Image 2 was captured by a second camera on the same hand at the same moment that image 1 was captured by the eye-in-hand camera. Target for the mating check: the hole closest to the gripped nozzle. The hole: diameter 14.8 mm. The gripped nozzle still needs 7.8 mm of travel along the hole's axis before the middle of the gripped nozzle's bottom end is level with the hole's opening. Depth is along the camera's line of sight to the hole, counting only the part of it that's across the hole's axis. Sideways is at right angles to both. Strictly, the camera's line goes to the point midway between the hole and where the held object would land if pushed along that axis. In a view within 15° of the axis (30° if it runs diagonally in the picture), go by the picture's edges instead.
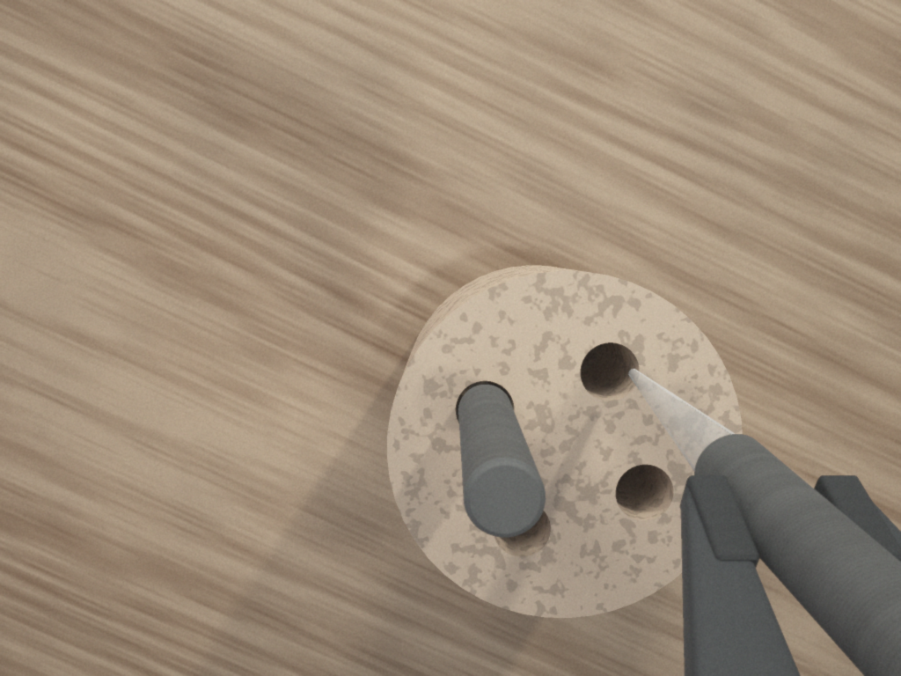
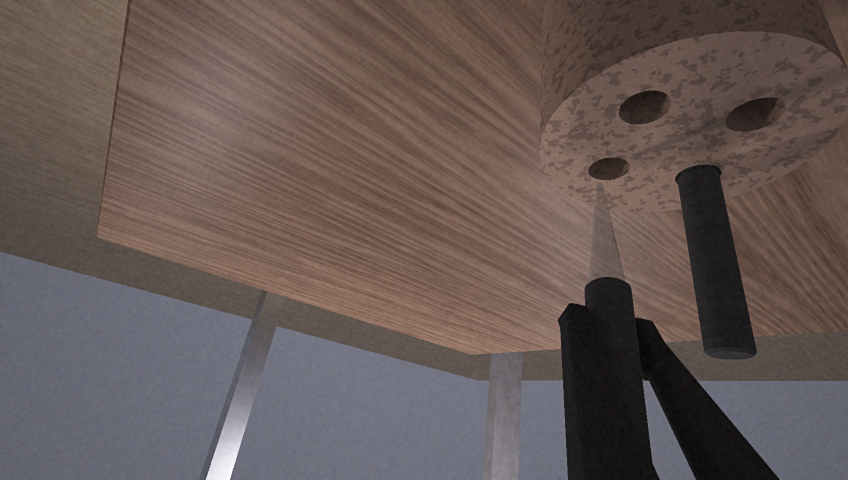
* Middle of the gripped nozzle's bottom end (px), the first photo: x=633, y=373
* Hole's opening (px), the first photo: x=609, y=371
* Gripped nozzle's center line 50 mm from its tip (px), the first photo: x=736, y=474
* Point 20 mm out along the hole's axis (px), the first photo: x=629, y=386
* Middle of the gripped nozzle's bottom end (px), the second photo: x=599, y=184
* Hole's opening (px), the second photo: x=608, y=169
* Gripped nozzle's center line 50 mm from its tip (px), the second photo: x=608, y=296
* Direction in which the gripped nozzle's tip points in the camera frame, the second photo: [0.21, -0.76, 0.62]
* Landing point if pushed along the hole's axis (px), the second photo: x=598, y=168
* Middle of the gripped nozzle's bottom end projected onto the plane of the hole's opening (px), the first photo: x=625, y=368
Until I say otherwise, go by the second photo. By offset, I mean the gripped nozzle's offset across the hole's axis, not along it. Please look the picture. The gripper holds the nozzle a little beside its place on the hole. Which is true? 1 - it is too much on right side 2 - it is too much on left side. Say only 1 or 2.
2
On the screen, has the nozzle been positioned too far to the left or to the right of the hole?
It has been positioned too far to the left.
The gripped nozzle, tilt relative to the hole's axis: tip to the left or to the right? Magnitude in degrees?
Left, 1°
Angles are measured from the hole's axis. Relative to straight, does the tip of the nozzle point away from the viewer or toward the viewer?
away
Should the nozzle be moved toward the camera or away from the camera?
away from the camera
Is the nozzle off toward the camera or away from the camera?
toward the camera
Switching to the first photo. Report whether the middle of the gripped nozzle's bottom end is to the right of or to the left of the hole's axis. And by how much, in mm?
Right, 4 mm
